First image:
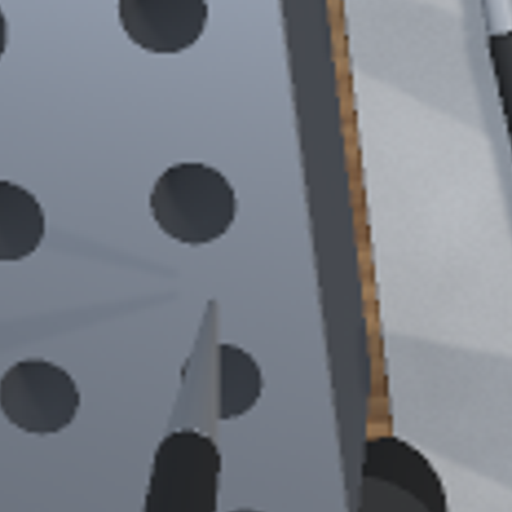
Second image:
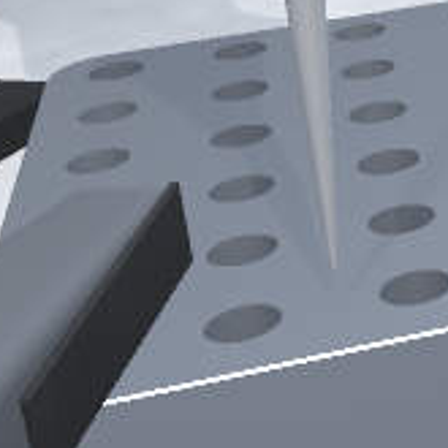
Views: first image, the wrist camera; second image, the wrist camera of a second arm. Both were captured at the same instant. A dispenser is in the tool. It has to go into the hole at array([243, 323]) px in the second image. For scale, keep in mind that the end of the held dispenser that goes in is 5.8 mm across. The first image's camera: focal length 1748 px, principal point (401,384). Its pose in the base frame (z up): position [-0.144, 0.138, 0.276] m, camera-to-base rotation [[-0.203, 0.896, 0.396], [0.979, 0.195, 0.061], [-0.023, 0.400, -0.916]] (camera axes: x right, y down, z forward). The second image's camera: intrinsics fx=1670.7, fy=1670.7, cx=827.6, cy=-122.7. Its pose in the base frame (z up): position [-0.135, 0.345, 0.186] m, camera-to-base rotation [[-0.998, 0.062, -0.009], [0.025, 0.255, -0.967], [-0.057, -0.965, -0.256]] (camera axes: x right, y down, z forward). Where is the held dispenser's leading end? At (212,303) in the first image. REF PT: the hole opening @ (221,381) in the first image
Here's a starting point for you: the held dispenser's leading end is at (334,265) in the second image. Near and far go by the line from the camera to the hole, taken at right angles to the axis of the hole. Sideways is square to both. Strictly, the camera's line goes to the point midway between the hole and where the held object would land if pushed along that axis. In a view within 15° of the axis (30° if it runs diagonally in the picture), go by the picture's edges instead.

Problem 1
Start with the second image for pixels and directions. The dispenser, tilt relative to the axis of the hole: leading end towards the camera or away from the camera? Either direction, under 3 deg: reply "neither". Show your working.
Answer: If it were straight, the dispenser would be seen about 64° from end-on
It's seen about 60° from end-on
Its back end leans 64 - 60 = 4° towards the camera, so its leading end points away from the camera
=> Away

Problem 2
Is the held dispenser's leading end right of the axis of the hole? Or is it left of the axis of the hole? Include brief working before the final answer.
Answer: Leading end at (334,265), hole at (243,323)
Gap along the axis ≈ 6.8 mm
Pushed straight in, it lands at (340,308)
Its miss has a component of 99.0 px right
Scale that way ≈ 7.46 px/mm
Offset = 99.0 / 7.46 = 13.3 mm
=> Right
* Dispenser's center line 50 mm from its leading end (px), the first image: (186,468)
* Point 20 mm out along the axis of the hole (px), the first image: (201,448)
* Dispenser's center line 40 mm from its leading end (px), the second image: (306,6)
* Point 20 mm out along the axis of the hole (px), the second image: (221,194)
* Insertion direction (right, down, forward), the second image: [0.06, 0.97, 0.26]
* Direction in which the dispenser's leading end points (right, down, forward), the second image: [0.00, 0.95, 0.32]
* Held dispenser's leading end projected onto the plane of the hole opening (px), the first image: (219,284)

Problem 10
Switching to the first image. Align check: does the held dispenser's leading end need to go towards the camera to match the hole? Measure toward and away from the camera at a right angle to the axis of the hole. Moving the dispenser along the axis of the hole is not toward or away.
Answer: No

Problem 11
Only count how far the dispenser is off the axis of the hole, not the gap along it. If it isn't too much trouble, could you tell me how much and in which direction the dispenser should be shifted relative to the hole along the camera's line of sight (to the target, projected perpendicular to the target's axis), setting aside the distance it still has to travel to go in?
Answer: 12.8 mm away from the camera
